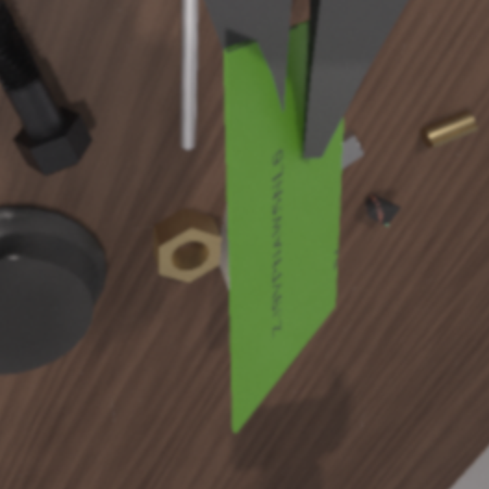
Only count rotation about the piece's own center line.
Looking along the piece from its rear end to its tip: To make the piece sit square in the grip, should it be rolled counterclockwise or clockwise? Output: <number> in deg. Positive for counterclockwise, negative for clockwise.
31
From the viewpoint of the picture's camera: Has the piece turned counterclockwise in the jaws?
no
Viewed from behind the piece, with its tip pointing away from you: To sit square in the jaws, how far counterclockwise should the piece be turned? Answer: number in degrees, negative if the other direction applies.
31
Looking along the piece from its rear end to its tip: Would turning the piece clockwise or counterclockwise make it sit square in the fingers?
counterclockwise
